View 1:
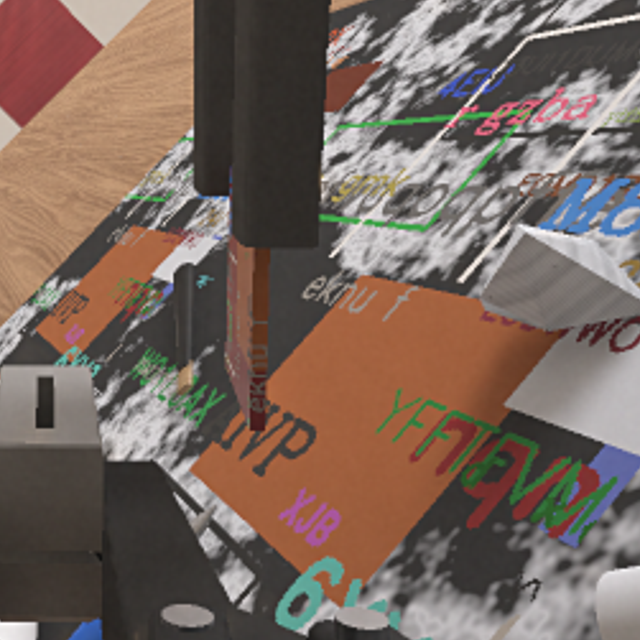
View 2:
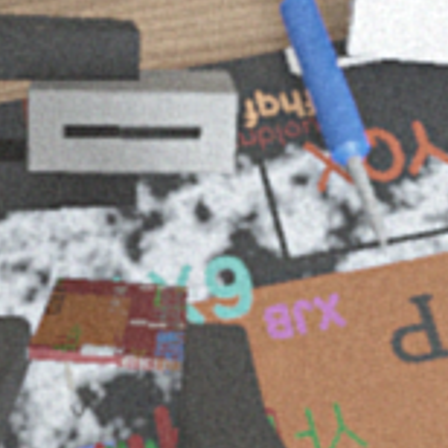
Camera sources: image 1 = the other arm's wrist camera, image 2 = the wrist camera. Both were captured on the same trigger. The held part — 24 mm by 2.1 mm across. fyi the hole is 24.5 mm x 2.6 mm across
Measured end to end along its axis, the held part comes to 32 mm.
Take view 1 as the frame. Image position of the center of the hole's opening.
(45, 399)

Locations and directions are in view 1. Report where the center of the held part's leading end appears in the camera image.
(244, 397)

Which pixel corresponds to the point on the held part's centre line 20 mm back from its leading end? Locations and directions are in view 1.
(246, 261)

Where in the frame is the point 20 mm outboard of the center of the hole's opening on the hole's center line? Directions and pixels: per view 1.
(46, 263)

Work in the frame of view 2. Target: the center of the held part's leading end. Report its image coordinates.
(122, 285)

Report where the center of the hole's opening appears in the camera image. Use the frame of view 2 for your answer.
(131, 132)

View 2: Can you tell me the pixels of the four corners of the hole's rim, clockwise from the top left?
(61, 124), (201, 126), (201, 140), (62, 138)

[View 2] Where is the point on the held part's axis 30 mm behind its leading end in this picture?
(106, 354)

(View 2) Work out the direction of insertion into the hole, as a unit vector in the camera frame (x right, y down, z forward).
[-0.03, -0.26, 0.97]

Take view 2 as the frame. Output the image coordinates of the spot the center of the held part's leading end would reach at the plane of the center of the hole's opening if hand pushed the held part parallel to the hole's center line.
(122, 283)

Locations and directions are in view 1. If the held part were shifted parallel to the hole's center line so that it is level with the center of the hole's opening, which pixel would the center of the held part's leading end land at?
(243, 404)

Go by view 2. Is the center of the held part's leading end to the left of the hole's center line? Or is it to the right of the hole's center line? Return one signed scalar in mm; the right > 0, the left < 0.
-1.0

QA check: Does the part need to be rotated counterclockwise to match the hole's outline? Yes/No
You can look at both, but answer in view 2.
Yes

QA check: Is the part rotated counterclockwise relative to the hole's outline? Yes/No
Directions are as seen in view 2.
No

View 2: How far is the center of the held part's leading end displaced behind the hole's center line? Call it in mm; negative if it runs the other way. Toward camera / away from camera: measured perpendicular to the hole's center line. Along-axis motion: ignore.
28.6

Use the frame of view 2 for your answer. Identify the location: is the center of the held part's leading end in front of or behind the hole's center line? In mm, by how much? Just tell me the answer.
Behind, 28.6 mm

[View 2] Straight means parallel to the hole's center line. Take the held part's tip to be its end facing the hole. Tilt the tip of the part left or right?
Left

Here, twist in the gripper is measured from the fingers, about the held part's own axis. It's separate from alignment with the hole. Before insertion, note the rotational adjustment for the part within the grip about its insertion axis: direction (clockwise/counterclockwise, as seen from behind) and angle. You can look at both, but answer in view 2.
Counterclockwise, 3°

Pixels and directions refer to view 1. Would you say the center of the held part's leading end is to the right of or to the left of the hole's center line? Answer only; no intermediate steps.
Right

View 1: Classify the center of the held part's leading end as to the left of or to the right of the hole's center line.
Right

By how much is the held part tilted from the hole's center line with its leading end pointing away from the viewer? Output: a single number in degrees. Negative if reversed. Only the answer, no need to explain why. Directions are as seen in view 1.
4
